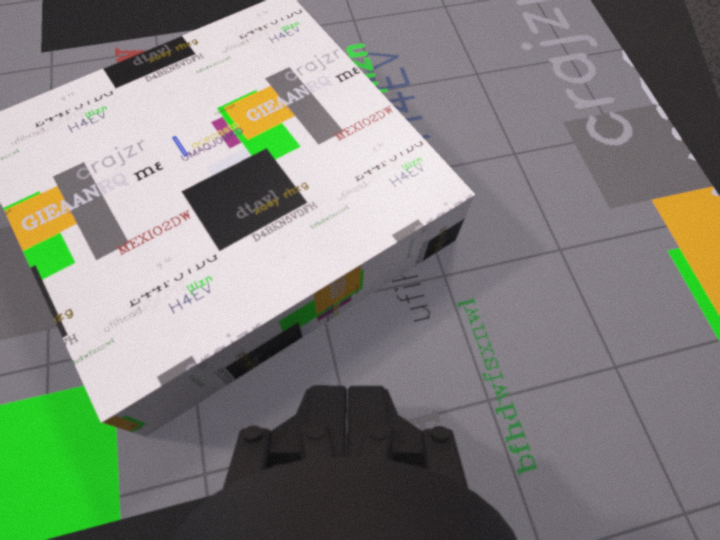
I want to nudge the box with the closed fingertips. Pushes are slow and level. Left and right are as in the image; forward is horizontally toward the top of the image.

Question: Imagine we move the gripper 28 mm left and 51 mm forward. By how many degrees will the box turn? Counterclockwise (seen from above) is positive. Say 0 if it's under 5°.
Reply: 0

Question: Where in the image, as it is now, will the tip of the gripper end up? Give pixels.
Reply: (265, 259)

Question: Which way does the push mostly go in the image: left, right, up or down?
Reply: up

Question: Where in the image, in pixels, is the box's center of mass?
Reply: (225, 186)
